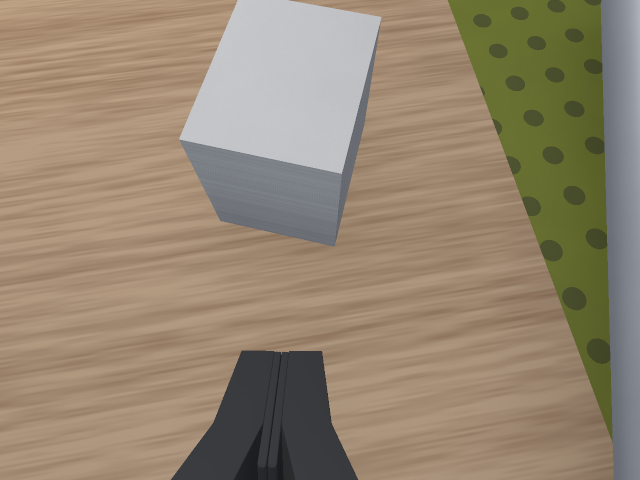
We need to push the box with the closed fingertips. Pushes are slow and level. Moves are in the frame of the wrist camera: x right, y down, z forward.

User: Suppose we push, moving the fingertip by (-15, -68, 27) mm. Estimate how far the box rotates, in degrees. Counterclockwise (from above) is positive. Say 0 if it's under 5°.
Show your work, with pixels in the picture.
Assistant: The push goes from (282, 380) to (244, 157).
In the picture, it goes mostly up.
The center of mass is at (292, 130). Projected to the push's height, it's at (290, 118).
The push's line passes left of the center of mass.
Pushing up, left of the center of mass, turns it clockwise.
Answer: -9
